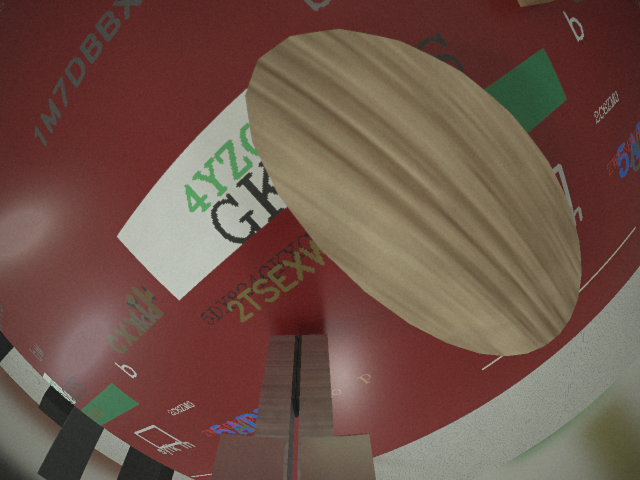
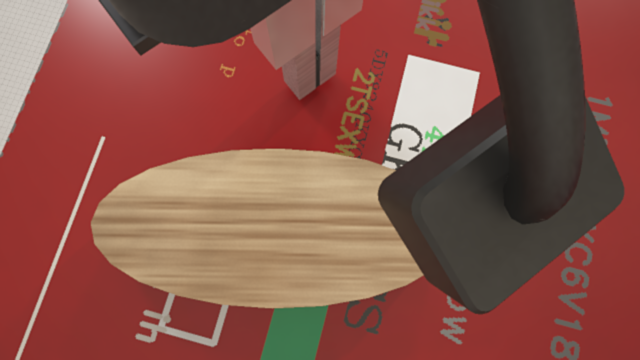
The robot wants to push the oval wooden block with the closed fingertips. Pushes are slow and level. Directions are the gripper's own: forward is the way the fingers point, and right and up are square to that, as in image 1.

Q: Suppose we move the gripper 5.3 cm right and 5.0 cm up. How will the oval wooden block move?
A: It slides along with almost no turn.
